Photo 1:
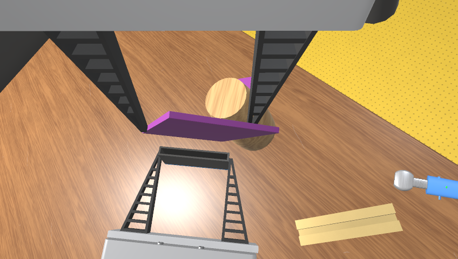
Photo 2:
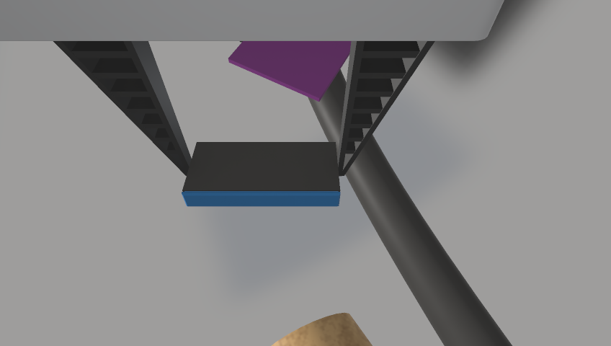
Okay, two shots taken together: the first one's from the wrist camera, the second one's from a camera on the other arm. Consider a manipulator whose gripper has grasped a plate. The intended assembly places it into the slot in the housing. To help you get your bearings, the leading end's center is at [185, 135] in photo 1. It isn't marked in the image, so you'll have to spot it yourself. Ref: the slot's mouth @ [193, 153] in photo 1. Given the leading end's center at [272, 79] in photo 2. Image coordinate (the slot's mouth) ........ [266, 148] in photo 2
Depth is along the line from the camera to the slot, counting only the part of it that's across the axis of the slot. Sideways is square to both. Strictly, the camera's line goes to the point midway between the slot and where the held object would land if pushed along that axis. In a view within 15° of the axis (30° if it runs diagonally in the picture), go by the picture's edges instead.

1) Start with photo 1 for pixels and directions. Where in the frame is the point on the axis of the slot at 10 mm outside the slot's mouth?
[192, 150]
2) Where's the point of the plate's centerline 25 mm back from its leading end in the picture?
[196, 132]
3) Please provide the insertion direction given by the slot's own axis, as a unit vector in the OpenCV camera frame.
[0.00, 0.39, 0.92]
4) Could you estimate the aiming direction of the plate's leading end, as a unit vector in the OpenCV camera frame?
[-0.45, 0.09, 0.89]
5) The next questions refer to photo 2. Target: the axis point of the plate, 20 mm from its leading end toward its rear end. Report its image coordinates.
[289, 57]
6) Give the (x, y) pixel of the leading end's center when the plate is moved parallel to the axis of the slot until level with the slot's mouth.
[266, 143]
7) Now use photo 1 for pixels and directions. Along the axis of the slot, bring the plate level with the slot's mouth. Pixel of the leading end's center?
[193, 157]
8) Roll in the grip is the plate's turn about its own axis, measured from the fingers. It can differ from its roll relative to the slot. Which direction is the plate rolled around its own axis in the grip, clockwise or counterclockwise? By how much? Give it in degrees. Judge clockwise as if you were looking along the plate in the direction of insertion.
3.9° clockwise
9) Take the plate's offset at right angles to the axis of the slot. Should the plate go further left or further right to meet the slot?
right
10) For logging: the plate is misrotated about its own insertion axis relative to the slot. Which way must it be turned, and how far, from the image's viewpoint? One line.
clockwise 5.8 degrees
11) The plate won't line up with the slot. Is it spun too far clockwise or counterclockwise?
It's spun 5.8° too far counterclockwise.
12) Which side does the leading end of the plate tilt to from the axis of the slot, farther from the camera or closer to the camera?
farther
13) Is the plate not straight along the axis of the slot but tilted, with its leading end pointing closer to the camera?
no
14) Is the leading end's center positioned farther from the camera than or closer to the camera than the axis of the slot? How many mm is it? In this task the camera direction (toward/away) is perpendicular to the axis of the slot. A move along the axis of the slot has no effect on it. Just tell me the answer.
3 mm closer
